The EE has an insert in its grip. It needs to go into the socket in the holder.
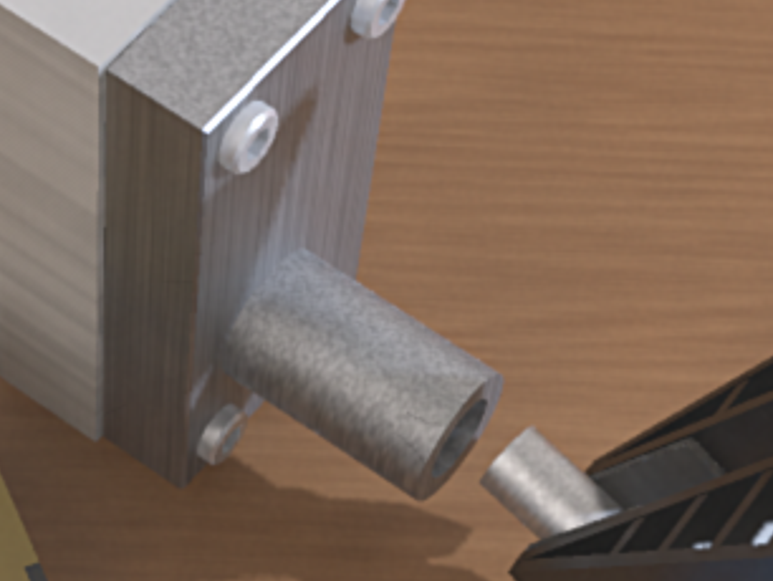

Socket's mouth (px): (459, 438)
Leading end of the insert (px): (505, 454)
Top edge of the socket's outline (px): (485, 399)
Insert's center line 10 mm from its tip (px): (577, 521)
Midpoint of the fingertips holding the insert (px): (567, 533)
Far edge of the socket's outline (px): (468, 444)
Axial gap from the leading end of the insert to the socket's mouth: 3.8 mm
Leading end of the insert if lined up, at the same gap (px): (490, 458)
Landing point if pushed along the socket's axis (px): (475, 434)

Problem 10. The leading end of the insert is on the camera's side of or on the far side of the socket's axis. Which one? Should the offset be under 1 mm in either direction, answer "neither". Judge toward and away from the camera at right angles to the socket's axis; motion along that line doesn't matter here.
Far side

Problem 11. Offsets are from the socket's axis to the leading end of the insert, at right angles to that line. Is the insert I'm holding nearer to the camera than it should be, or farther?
It's farther than it should be.

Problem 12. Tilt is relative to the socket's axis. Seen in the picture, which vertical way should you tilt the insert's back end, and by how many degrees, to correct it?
Up, 9.7°
